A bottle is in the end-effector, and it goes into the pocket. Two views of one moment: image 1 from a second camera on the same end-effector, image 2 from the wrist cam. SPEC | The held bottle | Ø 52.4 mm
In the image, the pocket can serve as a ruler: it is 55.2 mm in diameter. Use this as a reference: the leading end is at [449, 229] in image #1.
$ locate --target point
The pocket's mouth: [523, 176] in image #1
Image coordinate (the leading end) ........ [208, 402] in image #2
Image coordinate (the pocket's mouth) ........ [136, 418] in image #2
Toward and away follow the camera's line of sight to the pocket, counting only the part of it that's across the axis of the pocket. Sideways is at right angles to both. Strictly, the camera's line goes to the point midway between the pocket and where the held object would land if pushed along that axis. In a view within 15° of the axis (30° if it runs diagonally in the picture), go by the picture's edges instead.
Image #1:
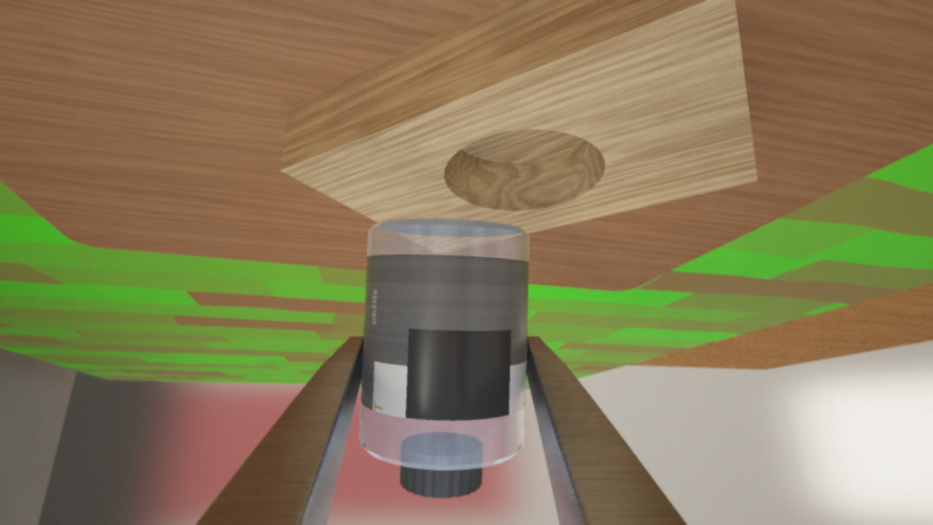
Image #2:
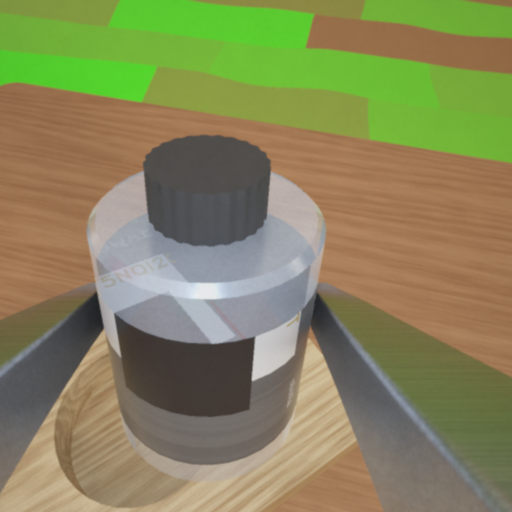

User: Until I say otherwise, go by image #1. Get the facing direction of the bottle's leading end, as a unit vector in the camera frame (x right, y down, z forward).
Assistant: [0.03, -1.00, 0.05]

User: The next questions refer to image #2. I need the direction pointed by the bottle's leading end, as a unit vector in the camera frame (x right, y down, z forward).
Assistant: [-0.03, 0.79, 0.62]

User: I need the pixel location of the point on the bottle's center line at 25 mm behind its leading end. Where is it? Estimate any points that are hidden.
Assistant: [208, 346]

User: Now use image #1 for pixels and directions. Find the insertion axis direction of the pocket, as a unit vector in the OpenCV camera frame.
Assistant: [-0.01, -0.94, 0.34]

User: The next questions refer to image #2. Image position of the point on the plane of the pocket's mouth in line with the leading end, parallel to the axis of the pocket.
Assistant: [210, 422]

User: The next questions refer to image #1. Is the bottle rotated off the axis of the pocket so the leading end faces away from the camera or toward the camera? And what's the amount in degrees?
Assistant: Toward, 17°

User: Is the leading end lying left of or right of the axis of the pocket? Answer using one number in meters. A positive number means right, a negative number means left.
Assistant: -0.0253

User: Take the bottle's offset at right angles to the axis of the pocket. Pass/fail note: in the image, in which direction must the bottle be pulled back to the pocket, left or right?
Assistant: Right

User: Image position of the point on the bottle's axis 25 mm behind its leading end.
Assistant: [447, 305]

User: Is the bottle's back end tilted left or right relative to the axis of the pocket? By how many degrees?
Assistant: Left, 3°

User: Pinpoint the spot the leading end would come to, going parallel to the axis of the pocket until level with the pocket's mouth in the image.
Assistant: [449, 173]

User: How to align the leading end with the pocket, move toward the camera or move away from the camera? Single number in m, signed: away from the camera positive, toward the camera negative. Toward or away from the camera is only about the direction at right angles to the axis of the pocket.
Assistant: +0.0035

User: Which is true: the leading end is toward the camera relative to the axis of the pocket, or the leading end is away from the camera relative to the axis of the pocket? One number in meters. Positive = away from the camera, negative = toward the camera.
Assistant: -0.0035

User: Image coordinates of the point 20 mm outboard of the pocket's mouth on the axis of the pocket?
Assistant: [526, 229]

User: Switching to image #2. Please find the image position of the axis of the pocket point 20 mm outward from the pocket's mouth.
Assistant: [126, 398]

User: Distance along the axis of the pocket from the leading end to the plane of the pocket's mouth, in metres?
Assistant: 0.0208 m
